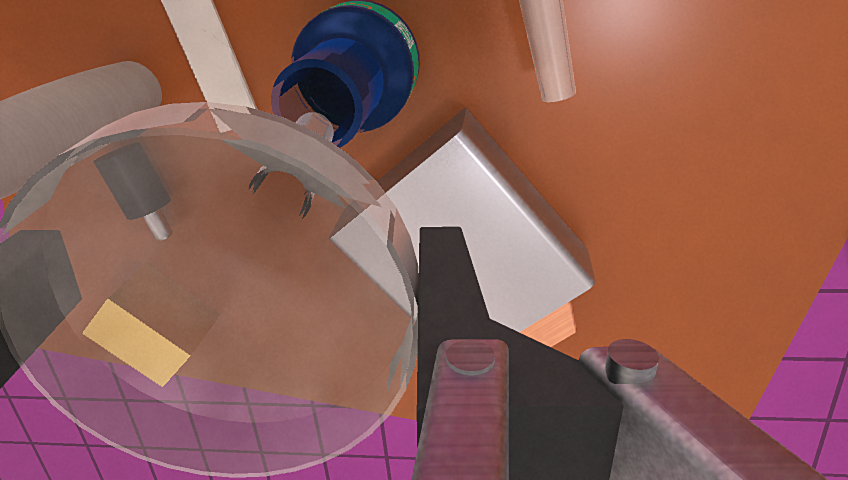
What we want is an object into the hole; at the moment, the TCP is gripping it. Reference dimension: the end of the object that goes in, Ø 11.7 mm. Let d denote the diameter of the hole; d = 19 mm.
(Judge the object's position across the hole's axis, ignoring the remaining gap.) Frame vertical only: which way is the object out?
Toward the bottom
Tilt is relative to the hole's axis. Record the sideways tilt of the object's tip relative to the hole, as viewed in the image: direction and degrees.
Left, 6.7°
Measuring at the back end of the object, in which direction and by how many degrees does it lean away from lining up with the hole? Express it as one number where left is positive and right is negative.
-6.7°
